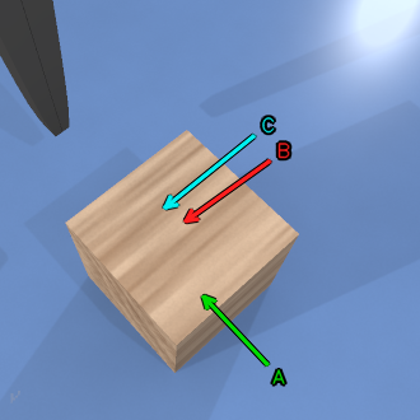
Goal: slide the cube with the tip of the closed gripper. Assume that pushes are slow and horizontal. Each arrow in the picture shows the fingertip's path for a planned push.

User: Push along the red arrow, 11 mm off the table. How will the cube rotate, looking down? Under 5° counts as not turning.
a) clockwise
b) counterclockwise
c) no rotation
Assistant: b

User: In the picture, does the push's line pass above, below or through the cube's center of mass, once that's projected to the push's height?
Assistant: Above it

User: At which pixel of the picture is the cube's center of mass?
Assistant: [180, 257]

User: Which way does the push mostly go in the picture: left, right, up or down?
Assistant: left
